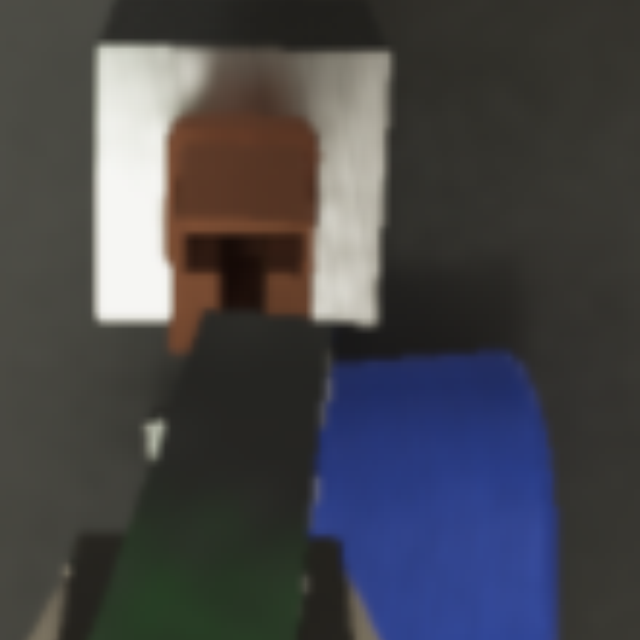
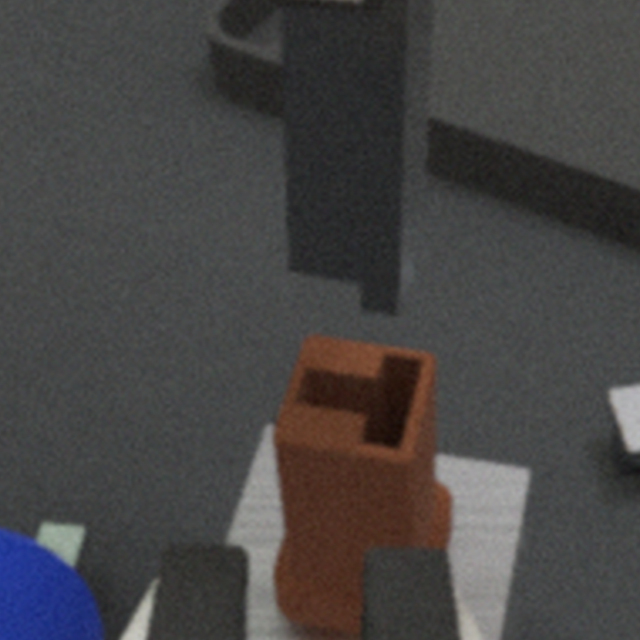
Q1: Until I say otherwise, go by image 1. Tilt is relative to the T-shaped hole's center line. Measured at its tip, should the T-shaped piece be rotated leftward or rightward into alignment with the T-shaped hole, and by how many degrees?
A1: Leftward, 6°
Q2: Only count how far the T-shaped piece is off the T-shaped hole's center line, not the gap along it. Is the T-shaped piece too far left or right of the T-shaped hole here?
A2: right
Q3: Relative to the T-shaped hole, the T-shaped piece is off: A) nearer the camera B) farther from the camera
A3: A
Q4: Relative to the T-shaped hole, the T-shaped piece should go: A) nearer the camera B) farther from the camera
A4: B
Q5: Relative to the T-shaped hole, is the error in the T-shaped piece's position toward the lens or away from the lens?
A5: Toward the lens
